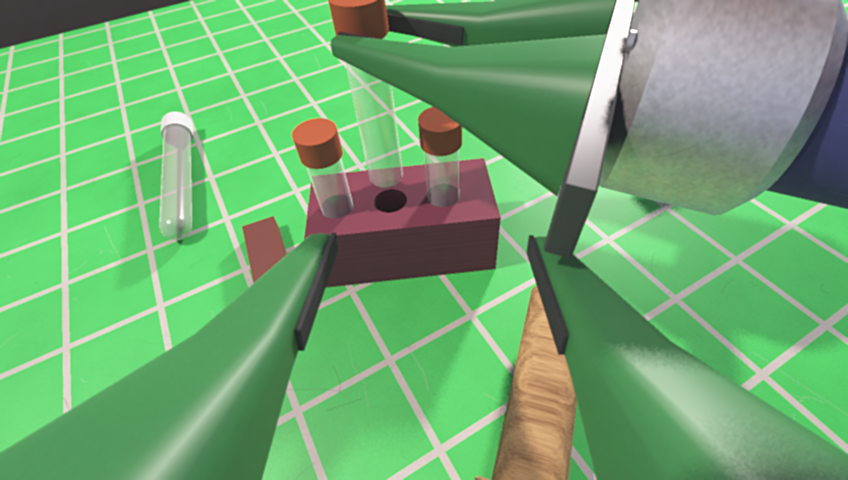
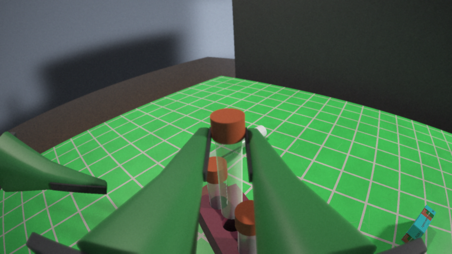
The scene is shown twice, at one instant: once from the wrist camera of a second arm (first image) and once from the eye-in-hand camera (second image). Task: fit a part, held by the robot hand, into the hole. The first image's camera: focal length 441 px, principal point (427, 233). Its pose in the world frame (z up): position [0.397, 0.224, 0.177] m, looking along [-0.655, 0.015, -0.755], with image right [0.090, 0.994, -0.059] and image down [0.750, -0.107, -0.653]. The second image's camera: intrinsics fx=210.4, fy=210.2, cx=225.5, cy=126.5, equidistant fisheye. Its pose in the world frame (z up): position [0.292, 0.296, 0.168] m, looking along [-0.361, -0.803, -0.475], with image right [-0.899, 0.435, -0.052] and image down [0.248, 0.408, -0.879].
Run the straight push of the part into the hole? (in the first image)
Yes. It's lined up and straight, so slide it straight in.
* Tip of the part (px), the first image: (386, 177)
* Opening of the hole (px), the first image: (390, 200)
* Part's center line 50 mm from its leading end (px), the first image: (368, 67)
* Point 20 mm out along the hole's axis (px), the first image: (384, 166)
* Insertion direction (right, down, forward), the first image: [0.06, 0.65, 0.76]
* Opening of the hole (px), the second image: (232, 223)
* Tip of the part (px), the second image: (231, 212)
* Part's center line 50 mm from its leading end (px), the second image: (229, 154)
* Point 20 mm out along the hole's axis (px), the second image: (231, 206)
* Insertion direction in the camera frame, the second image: [0.05, 0.88, 0.47]
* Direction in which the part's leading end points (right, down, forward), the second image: [0.05, 0.88, 0.48]
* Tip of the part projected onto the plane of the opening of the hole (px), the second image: (232, 223)
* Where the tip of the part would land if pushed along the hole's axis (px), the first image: (390, 200)
